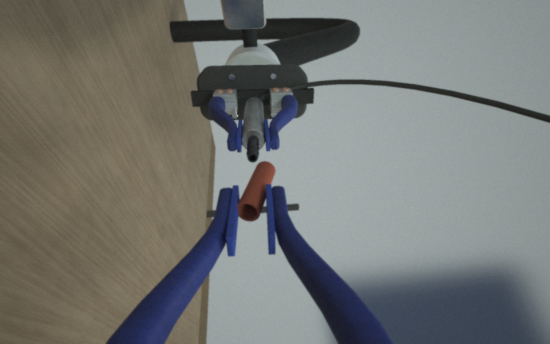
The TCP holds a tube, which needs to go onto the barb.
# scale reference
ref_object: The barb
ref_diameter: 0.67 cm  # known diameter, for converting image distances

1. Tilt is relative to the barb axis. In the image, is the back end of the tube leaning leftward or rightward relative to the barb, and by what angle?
Leftward, 14°
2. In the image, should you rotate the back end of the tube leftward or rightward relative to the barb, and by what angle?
Rightward, 14°
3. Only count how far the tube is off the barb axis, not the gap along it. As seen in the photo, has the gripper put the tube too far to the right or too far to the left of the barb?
It has put it too far to the right.
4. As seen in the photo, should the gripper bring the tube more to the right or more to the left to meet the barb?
It should bring it more to the left.
